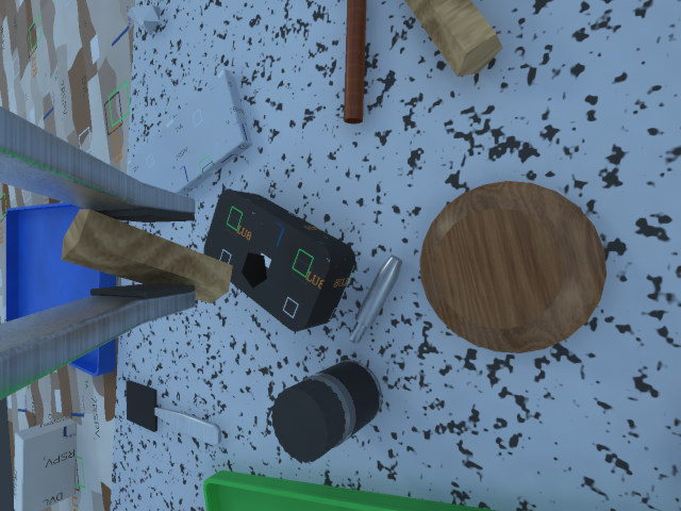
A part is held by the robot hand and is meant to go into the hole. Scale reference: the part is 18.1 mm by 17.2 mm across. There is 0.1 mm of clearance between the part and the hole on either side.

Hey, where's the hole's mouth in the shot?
(254, 269)

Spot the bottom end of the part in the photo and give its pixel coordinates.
(219, 281)

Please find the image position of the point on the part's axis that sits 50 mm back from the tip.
(89, 236)

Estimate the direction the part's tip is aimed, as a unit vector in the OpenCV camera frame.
[0.62, 0.34, 0.71]

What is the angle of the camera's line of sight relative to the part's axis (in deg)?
58°

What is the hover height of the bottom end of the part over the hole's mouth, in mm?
30 mm

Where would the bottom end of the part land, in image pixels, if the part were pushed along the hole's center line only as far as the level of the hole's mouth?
(270, 277)

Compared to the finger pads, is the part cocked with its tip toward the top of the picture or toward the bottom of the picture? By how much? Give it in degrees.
down, 20°

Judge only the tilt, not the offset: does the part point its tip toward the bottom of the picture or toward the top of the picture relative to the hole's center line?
down

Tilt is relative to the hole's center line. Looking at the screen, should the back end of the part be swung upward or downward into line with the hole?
downward

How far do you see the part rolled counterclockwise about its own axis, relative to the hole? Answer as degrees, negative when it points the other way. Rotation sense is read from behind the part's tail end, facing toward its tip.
2

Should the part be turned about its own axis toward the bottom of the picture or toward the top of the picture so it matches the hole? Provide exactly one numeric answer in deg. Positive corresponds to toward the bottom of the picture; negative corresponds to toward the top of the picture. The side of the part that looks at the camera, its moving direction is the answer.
2

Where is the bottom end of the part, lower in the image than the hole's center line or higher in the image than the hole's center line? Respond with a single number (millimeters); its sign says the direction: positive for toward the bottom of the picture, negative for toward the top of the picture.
4

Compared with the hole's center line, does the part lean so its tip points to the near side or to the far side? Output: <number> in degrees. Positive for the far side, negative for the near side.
-5

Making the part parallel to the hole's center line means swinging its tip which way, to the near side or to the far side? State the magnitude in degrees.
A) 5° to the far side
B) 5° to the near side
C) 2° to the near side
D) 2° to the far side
A

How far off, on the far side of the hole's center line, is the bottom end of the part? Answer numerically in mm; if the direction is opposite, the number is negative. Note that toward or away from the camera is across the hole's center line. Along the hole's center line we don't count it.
-10

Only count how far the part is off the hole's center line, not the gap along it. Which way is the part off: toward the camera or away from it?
Toward the camera, 10 mm.
